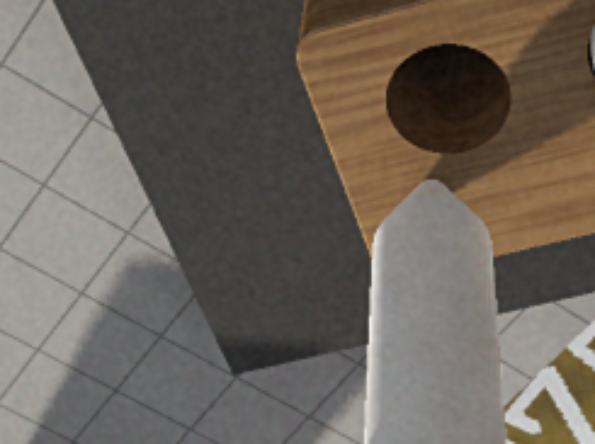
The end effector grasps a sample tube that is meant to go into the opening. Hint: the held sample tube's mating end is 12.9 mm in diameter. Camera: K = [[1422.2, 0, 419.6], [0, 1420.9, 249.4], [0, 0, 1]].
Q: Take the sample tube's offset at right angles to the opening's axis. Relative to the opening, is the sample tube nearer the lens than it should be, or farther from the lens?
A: Farther
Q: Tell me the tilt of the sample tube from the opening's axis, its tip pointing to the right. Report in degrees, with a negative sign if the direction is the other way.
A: -0.1
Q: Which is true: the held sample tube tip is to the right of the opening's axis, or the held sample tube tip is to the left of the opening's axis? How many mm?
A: Left, 2.1 mm
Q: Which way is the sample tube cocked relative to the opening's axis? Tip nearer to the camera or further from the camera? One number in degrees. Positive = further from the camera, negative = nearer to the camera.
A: 0.0
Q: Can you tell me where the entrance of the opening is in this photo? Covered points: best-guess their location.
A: [448, 100]
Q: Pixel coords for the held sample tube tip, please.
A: [431, 191]
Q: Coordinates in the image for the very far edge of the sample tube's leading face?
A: [431, 202]
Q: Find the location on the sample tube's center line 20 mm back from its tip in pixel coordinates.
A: [433, 295]
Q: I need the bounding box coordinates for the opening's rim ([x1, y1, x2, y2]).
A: [385, 44, 510, 153]
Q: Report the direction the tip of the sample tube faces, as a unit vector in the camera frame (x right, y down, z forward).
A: [0.00, -0.58, 0.82]
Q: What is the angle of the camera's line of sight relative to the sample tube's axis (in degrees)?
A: 32.9 degrees
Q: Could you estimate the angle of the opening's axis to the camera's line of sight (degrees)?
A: 29.3 degrees
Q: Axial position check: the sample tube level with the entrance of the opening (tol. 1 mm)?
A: Yes
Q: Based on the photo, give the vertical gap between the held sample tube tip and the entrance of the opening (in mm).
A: 0.2 mm
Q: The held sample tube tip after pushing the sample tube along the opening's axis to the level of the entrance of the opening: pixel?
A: [431, 190]
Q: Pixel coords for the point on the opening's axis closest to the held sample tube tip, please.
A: [448, 101]
